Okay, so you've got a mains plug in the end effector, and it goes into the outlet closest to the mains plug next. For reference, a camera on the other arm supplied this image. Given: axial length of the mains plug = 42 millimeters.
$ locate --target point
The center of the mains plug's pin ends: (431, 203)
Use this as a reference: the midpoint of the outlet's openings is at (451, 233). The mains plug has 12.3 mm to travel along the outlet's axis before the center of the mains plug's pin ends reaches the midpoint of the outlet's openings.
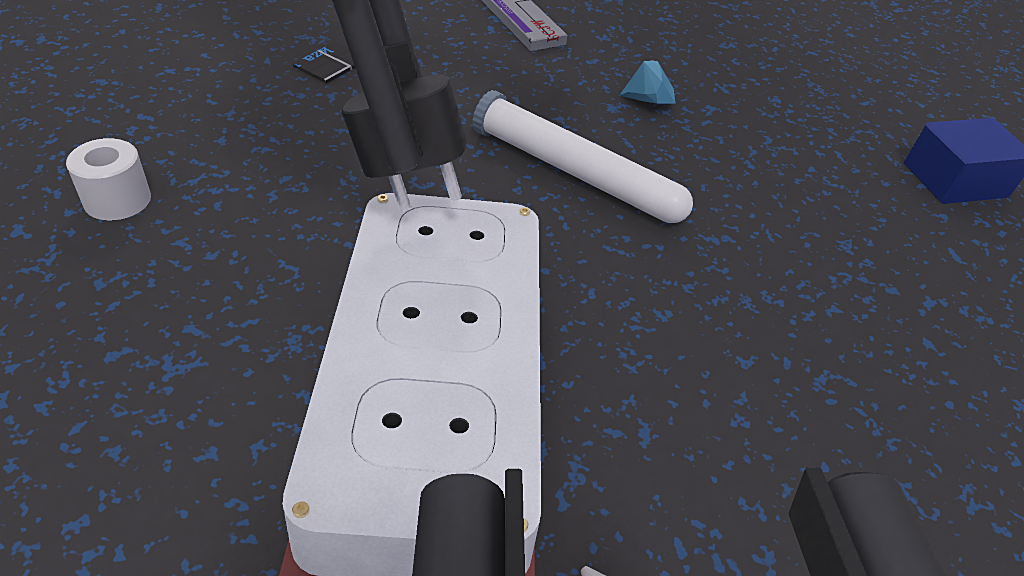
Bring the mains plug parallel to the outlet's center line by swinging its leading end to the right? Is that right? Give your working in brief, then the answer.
Leading end at (431, 203)
10 mm back along its center line: (422, 178)
If it were straight, that would be at (431, 180)
The difference has a component of 9.0 px to the left
At about 2.85 px/mm, that's 9.0 / 2.85 = 3.2 mm
Its tail end leans asin(3.2 / 10) = 19° that way, so its leading end points to the right
=> no
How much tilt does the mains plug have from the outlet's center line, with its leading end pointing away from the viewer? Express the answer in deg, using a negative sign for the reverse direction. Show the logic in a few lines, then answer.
Leading end at (431, 203)
10 mm back along its center line: (422, 178)
If it were straight, that would be at (431, 180)
The difference has a component of 3.0 px away from the viewer
At about 1.58 px/mm, that's 3.0 / 1.58 = 1.9 mm
Its tail end leans asin(1.9 / 10) = 11° that way, so its leading end points toward the viewer
=> -11
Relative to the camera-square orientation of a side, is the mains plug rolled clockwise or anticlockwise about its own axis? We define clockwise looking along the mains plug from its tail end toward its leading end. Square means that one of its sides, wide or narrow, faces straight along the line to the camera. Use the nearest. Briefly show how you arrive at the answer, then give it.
Across its leading end, its midline runs from (400, 210) to (461, 197)
Square to the camera, that would run from (400, 213) to (461, 194)
So it's rolled about 14° clockwise
=> clockwise
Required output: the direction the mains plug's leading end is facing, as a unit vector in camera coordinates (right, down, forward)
[0.23, 0.83, 0.50]
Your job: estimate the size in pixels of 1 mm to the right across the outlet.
2.7
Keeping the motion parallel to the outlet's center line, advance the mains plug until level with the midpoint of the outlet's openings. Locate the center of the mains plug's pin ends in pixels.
(430, 231)
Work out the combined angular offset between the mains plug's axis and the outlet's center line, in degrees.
21 deg
